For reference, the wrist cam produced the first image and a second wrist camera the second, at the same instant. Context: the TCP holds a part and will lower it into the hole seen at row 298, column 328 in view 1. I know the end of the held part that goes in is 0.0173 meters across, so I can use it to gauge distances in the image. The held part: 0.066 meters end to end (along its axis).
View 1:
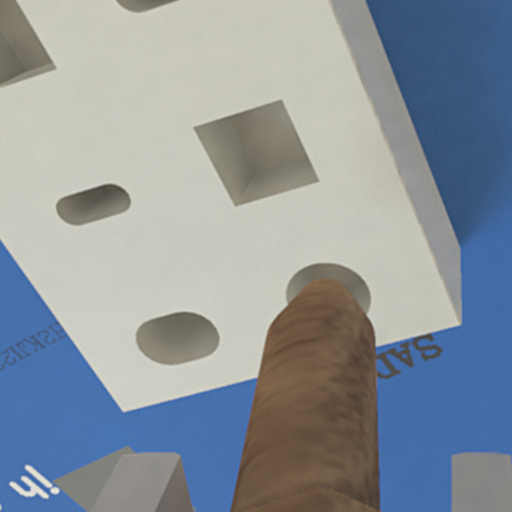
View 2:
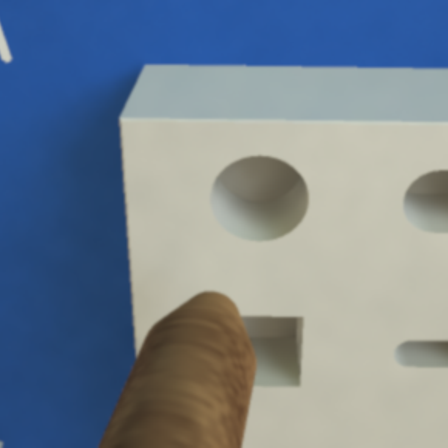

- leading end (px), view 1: (324, 298)
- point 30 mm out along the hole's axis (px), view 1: (293, 422)
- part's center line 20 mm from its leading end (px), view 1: (317, 389)
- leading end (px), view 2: (213, 313)
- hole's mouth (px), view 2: (259, 199)
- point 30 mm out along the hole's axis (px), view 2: (259, 314)
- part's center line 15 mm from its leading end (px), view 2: (191, 382)
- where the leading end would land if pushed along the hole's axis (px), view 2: (218, 253)
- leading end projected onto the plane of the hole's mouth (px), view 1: (340, 244)
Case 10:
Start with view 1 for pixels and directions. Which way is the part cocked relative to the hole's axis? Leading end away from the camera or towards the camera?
away
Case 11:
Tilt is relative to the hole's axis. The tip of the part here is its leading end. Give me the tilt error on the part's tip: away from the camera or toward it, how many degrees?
Away from the camera, 3°
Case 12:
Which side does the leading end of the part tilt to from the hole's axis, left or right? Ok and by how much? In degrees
7 degrees left
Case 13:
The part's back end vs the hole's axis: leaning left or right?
right
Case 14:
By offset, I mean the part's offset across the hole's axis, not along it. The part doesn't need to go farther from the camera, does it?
Yes, it does.
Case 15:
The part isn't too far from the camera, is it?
No, it isn't.
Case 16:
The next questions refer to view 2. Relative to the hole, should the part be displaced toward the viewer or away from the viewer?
Toward the viewer
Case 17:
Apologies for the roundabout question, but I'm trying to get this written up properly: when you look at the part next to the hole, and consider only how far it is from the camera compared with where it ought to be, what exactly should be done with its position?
Move it closer to the camera
